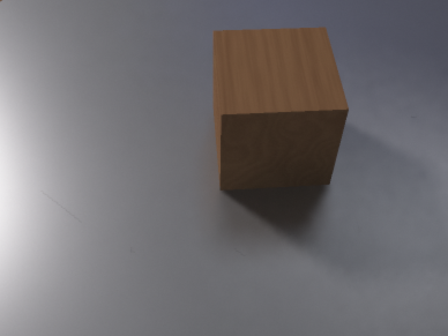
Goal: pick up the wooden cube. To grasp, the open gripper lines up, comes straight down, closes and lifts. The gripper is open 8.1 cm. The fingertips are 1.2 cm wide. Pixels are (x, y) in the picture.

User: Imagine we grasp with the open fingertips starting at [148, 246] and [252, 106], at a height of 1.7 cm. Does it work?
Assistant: No.
